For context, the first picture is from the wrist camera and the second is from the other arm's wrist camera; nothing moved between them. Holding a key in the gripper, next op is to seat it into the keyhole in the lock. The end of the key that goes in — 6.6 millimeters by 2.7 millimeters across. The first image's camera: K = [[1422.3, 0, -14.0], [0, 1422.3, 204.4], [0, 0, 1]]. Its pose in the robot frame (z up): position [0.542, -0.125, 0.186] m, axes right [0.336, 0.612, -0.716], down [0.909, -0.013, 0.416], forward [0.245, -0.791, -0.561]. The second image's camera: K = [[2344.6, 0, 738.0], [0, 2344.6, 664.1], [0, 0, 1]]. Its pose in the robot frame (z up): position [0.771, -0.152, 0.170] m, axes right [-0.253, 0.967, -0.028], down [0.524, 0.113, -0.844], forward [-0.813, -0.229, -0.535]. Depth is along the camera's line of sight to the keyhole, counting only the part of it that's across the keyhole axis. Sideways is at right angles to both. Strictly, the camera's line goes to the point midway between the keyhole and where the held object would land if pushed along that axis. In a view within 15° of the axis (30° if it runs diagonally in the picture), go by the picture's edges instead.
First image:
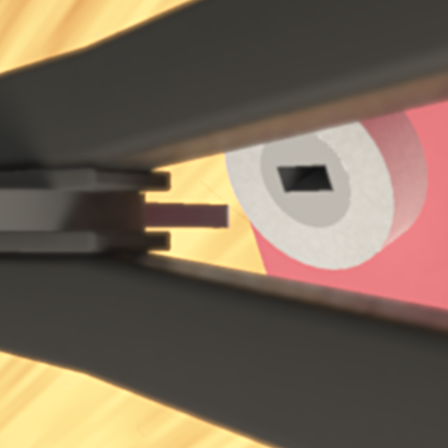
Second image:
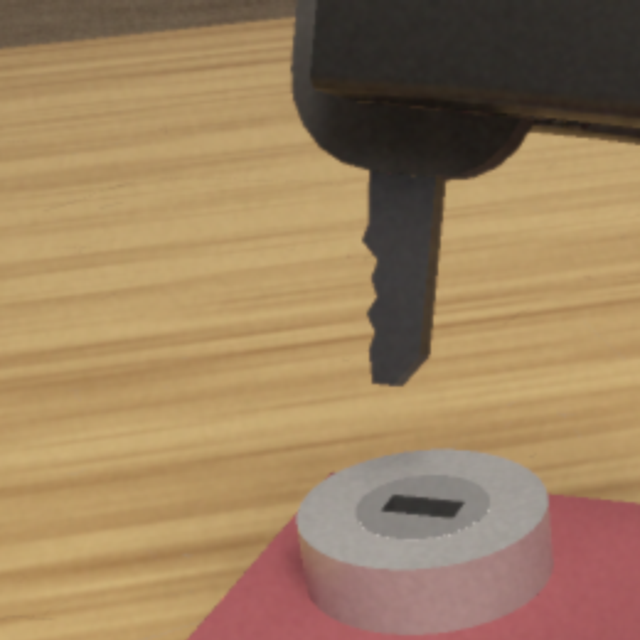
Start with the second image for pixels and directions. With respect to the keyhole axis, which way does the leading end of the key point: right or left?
left

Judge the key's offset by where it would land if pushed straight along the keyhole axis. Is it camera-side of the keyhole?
No.

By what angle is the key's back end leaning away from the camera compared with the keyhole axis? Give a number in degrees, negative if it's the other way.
23

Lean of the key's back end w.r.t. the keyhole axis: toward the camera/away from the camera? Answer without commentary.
away
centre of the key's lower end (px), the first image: (223, 216)
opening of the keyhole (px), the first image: (304, 178)
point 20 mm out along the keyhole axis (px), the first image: (195, 253)
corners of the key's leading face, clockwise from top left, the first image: (216, 205), (229, 204), (229, 228), (216, 228)
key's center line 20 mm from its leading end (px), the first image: (94, 214)
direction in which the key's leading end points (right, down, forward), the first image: [0.77, 0.02, 0.63]
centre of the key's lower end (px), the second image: (387, 385)
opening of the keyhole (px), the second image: (422, 506)
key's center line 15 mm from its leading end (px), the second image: (402, 219)
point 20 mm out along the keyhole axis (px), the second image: (400, 309)
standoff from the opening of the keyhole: 12.0 mm
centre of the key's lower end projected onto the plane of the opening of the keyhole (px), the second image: (401, 501)
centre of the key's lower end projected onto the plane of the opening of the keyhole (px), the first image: (287, 173)

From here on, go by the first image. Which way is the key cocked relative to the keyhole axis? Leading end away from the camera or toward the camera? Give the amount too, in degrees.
13° away

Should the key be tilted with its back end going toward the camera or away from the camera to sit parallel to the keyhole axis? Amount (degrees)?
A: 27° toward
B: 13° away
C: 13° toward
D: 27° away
B

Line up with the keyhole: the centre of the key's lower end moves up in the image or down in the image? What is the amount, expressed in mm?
1.6 mm down

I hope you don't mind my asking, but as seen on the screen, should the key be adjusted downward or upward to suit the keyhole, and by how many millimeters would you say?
Downward, 1.6 mm
